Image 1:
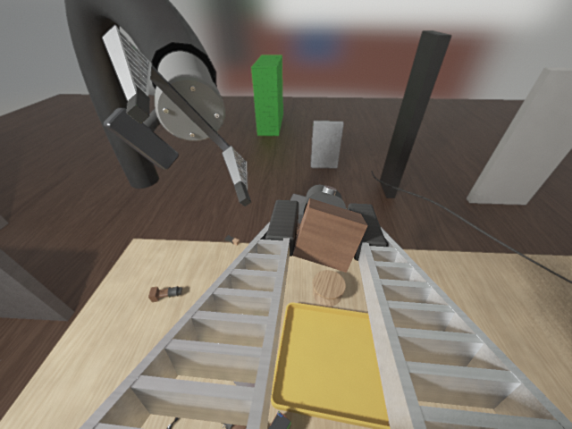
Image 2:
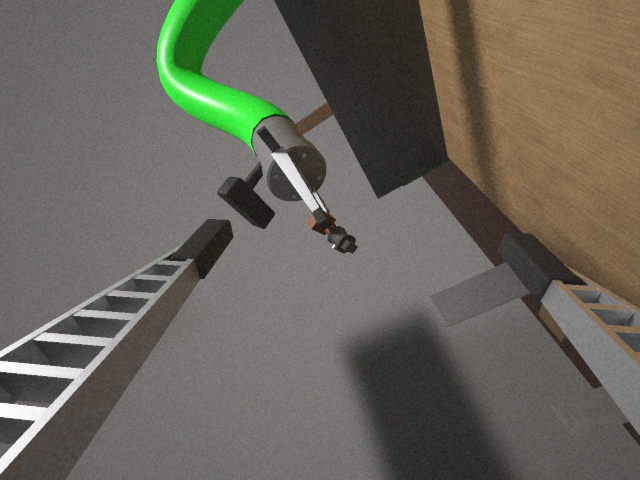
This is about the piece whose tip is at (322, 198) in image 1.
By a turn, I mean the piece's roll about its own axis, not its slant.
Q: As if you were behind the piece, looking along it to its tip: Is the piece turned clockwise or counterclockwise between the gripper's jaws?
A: Clockwise
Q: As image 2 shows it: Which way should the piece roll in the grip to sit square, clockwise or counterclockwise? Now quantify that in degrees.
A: Clockwise, 15°
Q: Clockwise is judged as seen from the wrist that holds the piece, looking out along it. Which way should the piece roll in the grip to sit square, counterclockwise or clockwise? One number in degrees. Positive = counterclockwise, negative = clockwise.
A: +15
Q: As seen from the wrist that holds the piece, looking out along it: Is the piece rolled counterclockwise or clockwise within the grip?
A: Clockwise
